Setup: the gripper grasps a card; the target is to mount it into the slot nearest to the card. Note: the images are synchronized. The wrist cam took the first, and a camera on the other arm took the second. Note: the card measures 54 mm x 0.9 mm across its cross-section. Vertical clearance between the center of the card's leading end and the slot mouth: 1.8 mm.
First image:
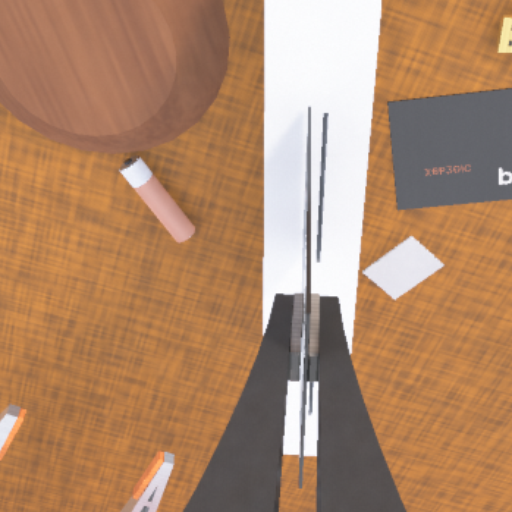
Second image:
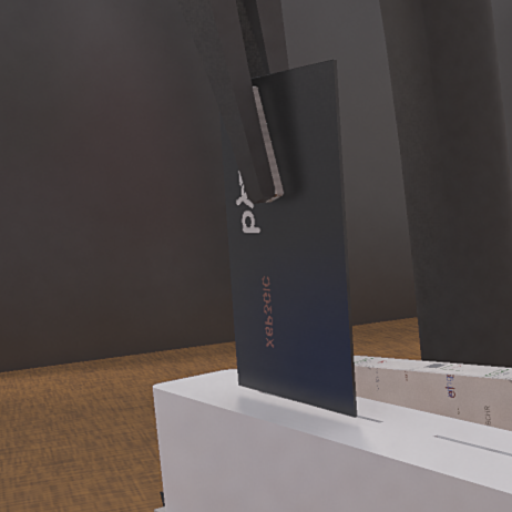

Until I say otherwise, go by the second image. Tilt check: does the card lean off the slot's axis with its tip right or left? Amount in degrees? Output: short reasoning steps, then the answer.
Tip at (292, 400)
50 mm back along its center line: (280, 212)
If it were straight, that would be at (275, 213)
The difference has a component of 5.3 px right
At about 3.84 px/mm, that's 5.3 / 3.84 = 1.4 mm
Its back end leans asin(1.4 / 50) = 2° that way, so its tip points left
Answer: left, 2°
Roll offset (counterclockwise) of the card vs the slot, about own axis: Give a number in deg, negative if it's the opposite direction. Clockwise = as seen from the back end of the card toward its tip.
0
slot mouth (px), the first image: (321, 192)
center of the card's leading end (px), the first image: (306, 185)
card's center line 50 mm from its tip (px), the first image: (305, 295)
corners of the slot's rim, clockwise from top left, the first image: (323, 115), (328, 115), (320, 260), (315, 260)
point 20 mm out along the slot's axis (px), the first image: (320, 230)
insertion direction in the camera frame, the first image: [0.05, -0.53, 0.84]
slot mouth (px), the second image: (315, 405)
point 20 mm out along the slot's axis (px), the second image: (308, 331)
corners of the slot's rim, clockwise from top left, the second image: (259, 392), (263, 391), (381, 421), (377, 422)
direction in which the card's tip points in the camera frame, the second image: [0.07, 0.99, 0.09]
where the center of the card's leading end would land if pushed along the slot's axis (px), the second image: (293, 407)
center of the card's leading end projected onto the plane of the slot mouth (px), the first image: (306, 182)
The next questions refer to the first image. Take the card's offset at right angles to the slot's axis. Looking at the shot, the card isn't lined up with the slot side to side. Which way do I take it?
Right
